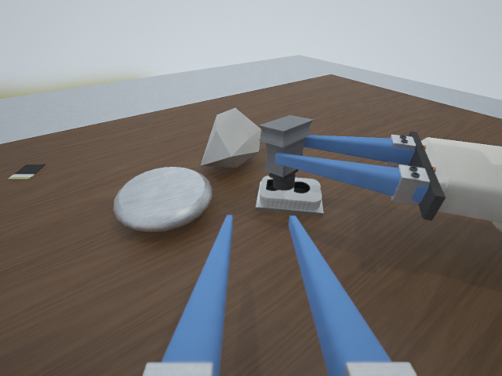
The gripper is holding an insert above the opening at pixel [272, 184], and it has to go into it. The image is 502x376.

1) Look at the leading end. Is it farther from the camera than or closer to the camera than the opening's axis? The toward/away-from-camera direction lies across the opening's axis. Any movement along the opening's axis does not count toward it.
Closer
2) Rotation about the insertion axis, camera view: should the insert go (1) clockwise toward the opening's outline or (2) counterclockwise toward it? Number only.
2
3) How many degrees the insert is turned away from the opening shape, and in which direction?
35° clockwise
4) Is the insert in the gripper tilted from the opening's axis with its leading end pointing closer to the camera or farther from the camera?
Closer
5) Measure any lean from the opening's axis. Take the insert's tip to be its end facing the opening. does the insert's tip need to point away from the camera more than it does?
yes
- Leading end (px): (283, 185)
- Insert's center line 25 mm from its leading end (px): (284, 161)
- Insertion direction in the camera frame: [0.00, 0.80, 0.60]
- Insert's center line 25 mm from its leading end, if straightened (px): (285, 162)
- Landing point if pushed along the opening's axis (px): (281, 200)
